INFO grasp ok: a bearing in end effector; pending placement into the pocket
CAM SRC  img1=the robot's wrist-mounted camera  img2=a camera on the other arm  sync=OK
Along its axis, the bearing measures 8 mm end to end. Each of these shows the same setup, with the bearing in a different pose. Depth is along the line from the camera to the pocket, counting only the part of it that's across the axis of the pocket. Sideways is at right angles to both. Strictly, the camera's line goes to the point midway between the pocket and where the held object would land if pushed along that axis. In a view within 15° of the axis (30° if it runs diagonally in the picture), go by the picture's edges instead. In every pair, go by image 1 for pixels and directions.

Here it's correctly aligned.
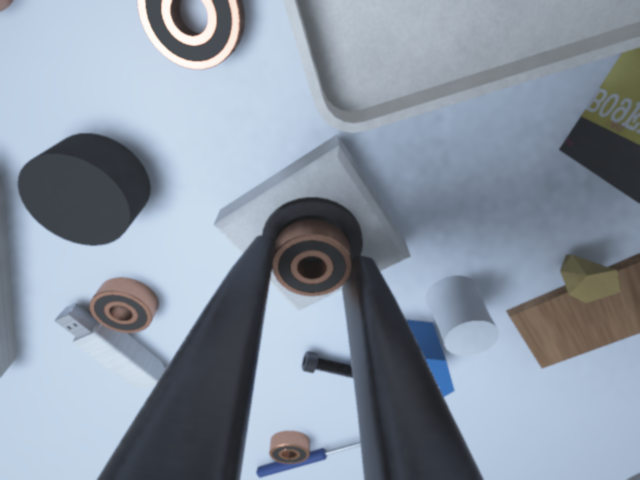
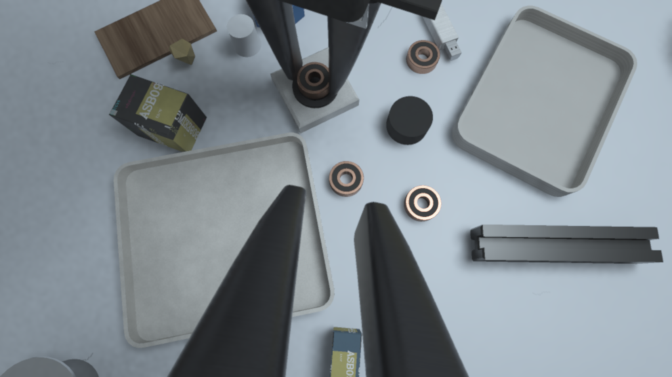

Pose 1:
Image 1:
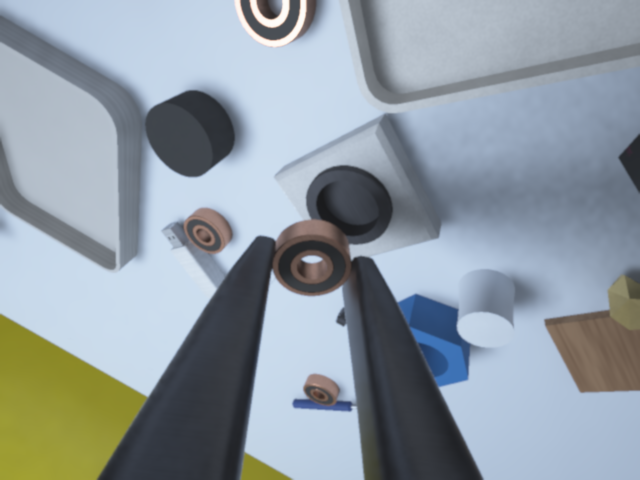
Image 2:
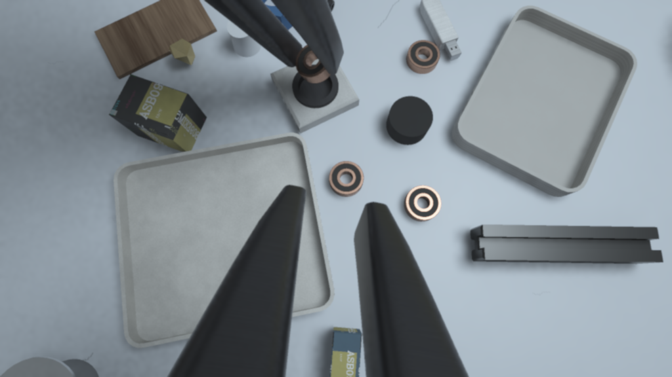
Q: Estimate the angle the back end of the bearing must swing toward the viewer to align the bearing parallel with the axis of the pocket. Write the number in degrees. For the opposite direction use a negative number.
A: -11.8

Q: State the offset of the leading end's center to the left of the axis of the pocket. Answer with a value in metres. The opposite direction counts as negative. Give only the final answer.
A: 0.0032

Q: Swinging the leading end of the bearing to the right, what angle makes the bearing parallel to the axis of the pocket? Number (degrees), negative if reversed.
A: 17.8
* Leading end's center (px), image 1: [312, 251]
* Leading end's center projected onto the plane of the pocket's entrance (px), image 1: [338, 206]

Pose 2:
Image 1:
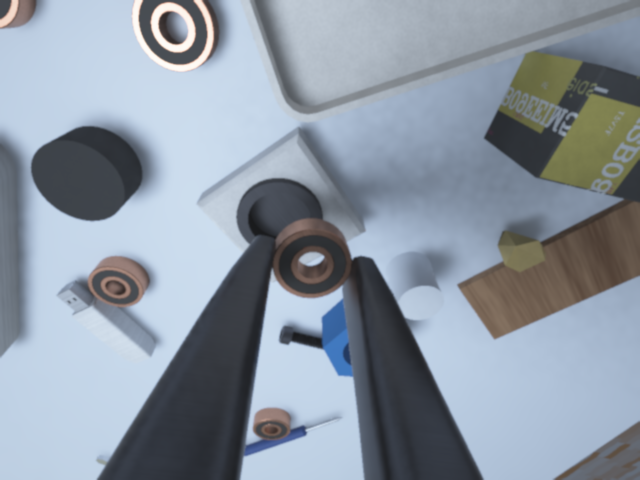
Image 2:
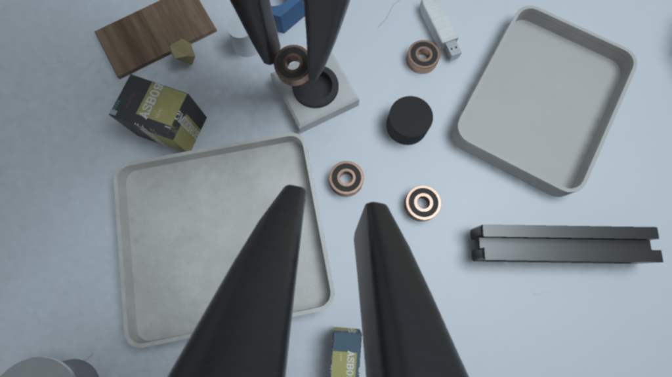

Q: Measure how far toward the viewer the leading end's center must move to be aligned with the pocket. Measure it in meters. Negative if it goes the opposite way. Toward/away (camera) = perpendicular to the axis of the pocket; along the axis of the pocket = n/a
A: -0.0038

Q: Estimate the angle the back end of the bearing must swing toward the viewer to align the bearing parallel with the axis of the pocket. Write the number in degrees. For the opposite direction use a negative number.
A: -7.5

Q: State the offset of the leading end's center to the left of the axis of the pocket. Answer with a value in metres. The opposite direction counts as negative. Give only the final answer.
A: -0.0114

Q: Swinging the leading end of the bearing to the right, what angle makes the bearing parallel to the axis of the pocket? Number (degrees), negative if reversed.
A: 2.6
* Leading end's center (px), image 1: [310, 253]
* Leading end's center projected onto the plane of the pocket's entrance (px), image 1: [310, 214]

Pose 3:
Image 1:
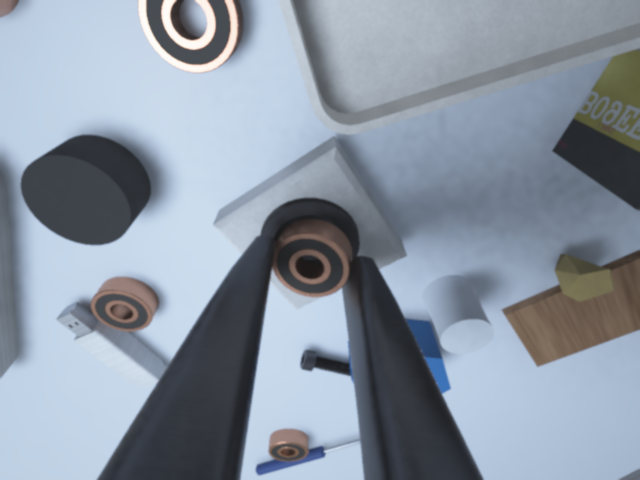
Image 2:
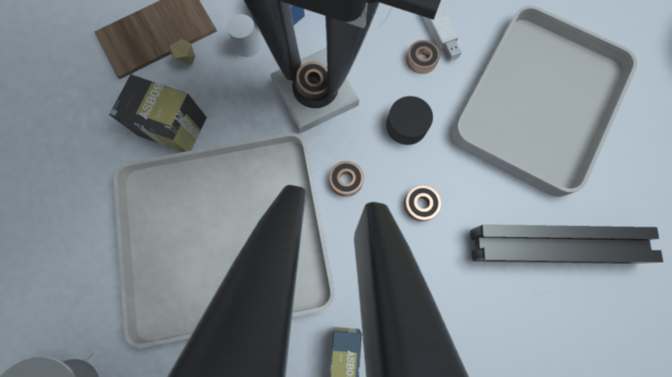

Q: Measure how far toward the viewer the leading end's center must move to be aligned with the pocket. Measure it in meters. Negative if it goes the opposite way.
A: -0.0009

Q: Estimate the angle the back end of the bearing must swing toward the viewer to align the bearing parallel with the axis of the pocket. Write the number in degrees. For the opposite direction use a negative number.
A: -2.6

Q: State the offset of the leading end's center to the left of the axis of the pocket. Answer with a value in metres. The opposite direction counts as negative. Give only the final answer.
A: -0.0016

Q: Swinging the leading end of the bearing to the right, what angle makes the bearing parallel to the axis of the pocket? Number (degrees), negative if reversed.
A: -10.5
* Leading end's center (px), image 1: [314, 252]
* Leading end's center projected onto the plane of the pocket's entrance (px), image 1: [314, 244]
